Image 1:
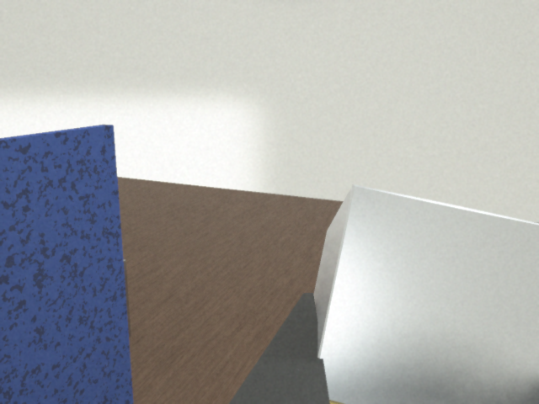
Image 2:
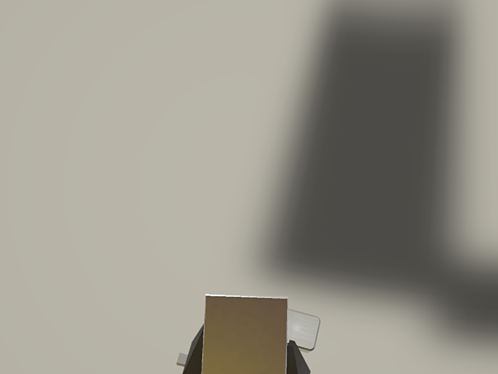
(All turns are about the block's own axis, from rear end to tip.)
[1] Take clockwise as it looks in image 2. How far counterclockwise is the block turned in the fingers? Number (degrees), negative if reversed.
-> 11
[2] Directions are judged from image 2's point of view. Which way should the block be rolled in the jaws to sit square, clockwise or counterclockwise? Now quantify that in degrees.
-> 11° clockwise
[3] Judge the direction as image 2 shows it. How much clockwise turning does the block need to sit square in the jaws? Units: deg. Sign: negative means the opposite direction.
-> 11
